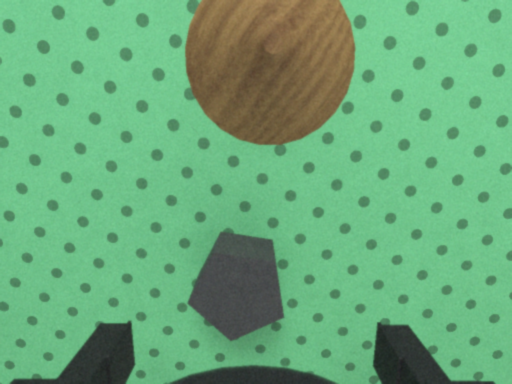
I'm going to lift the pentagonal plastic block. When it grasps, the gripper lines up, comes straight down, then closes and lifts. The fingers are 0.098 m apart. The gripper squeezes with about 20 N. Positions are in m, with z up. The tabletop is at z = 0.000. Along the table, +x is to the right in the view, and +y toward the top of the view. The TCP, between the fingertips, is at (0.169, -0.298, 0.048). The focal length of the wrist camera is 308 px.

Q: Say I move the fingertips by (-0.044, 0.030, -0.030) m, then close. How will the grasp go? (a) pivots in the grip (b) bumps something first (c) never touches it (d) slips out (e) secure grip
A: b

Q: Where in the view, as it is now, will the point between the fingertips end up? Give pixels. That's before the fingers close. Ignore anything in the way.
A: (162, 245)

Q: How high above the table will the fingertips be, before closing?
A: 0.018 m
